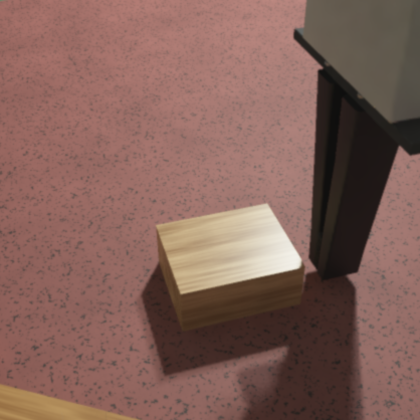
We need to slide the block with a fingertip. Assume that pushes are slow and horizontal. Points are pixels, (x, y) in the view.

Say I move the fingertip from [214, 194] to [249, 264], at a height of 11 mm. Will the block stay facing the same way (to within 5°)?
No.
